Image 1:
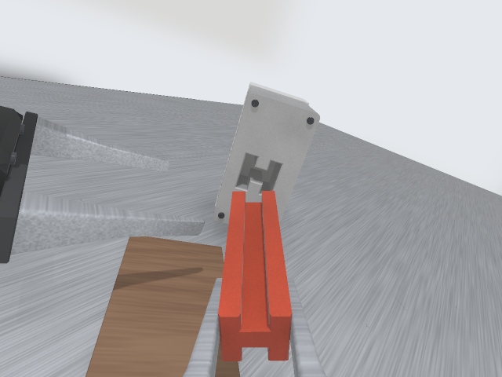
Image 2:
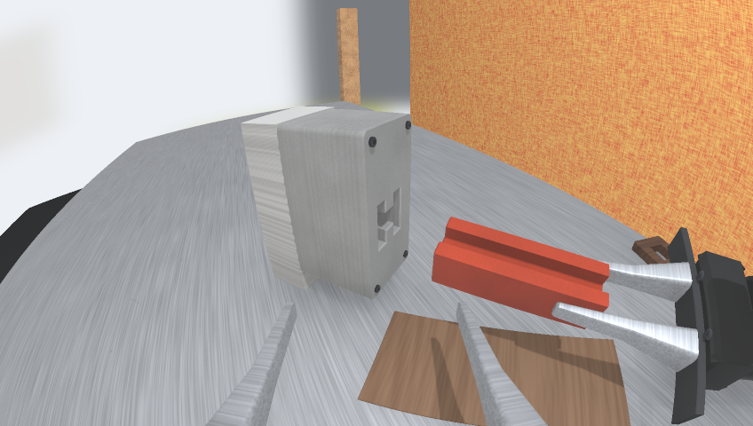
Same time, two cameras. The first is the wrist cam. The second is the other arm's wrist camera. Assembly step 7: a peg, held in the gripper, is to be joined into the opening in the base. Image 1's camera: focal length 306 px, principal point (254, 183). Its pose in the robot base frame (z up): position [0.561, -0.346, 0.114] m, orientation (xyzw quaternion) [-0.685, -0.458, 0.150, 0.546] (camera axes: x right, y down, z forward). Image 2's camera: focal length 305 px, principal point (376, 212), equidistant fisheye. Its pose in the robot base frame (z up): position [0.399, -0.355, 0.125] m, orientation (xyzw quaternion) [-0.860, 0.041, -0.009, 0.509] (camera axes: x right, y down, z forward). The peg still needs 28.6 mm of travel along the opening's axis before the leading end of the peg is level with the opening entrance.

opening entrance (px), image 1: (258, 176)
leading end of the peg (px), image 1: (253, 208)
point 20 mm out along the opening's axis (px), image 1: (259, 187)
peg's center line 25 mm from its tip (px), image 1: (253, 233)
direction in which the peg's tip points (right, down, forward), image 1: [-0.01, -0.45, 0.89]
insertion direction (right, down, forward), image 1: [0.00, -0.37, 0.93]
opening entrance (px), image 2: (390, 218)
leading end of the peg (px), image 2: (440, 249)
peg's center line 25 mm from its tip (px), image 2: (487, 264)
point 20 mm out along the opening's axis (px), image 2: (426, 227)
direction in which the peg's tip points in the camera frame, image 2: [-0.89, -0.27, 0.38]
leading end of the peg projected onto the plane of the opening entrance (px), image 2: (390, 235)
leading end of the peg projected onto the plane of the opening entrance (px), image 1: (253, 189)
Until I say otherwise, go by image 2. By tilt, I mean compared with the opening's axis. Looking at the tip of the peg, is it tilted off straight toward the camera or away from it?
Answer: Toward
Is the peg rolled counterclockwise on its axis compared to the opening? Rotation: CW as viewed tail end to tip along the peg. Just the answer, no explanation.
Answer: yes
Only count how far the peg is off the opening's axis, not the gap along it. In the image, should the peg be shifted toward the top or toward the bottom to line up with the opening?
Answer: Toward the top
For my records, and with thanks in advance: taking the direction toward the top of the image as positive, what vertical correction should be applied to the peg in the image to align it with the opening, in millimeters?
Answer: +8.7 mm
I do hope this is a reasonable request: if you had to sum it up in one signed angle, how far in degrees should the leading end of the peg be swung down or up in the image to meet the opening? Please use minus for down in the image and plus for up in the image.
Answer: -3°
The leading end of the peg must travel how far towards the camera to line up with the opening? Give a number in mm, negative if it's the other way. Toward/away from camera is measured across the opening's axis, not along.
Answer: 5.7
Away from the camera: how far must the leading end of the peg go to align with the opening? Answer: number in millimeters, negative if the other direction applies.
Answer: -5.7
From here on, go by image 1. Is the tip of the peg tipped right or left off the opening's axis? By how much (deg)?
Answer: 0 degrees
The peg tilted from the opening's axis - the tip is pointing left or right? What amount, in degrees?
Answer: 0 degrees
